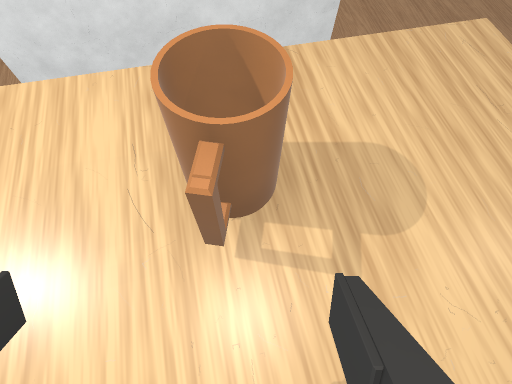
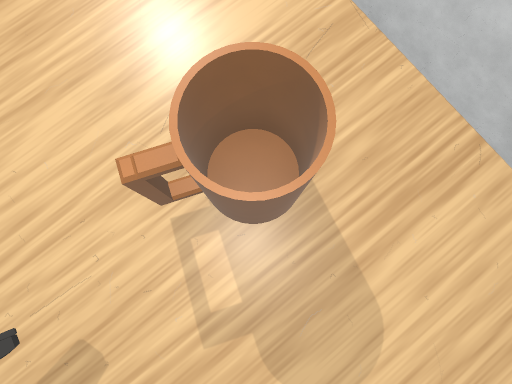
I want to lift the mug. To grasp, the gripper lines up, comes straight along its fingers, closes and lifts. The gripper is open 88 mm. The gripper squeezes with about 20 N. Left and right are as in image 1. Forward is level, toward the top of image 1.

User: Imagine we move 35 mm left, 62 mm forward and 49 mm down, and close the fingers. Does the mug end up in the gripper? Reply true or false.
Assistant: true

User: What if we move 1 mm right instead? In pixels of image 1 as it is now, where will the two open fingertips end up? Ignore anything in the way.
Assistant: (24, 296) and (336, 297)
